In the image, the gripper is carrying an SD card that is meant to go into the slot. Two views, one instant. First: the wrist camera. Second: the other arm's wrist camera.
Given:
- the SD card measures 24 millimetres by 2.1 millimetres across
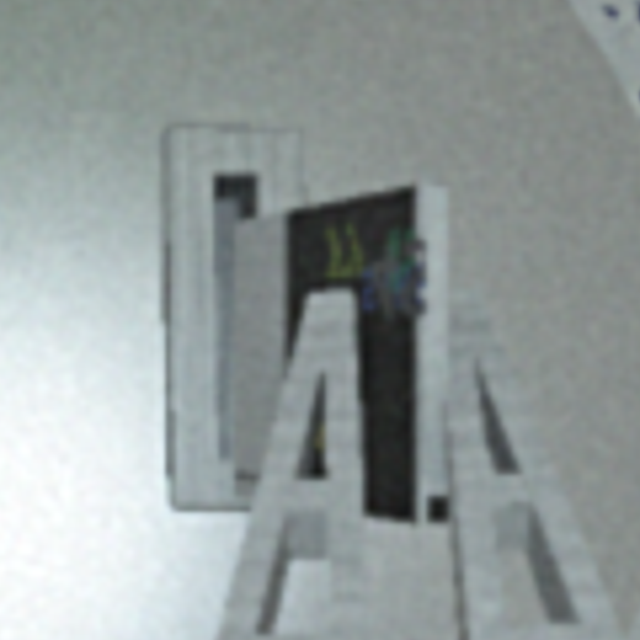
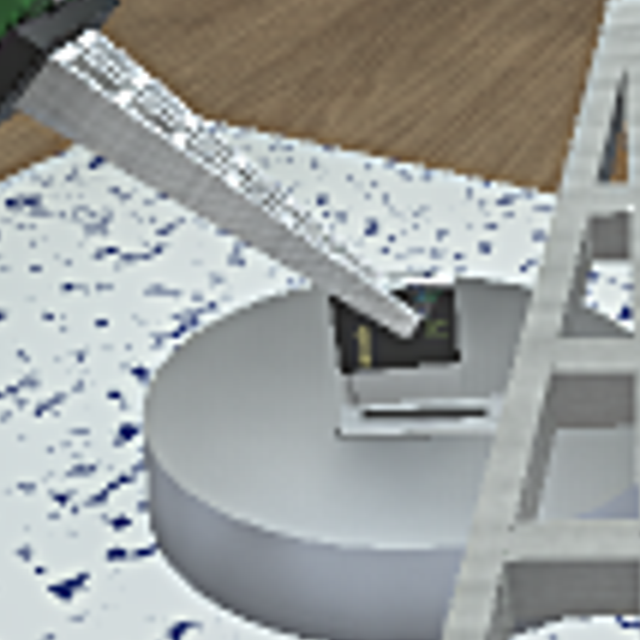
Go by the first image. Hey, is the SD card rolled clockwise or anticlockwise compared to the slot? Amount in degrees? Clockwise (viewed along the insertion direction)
0°

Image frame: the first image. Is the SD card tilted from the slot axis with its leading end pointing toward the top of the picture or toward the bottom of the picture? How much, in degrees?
up, 4°

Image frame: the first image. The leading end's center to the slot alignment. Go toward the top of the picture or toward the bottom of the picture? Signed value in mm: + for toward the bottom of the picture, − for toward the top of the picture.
-4.4

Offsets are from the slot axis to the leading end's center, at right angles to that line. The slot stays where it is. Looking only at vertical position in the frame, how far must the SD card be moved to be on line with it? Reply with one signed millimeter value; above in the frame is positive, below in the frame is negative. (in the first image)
+4.4 mm

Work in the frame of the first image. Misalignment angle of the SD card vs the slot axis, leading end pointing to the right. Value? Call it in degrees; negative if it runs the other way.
-16

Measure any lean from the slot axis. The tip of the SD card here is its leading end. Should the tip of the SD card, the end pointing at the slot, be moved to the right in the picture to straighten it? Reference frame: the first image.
Yes
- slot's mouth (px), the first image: (238, 315)
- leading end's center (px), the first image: (243, 360)
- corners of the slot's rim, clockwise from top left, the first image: (212, 172), (257, 173), (264, 460), (218, 461)
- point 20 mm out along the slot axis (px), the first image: (276, 282)
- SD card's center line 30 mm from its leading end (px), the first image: (422, 354)
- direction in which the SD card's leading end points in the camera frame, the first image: [-0.44, -0.02, 0.90]
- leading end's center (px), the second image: (403, 399)
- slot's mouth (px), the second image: (425, 413)
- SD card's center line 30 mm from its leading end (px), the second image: (391, 291)
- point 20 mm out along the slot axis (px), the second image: (425, 326)
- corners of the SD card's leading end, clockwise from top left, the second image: (344, 401), (462, 390), (462, 397), (345, 409)
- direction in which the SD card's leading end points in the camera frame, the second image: [0.02, 0.79, 0.61]
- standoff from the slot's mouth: 3.4 mm
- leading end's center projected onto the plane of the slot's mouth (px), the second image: (403, 414)
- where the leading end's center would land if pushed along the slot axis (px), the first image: (238, 364)

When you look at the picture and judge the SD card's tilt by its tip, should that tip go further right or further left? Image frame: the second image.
The tip should go further left.

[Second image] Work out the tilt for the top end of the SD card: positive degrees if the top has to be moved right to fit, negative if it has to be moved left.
+4°
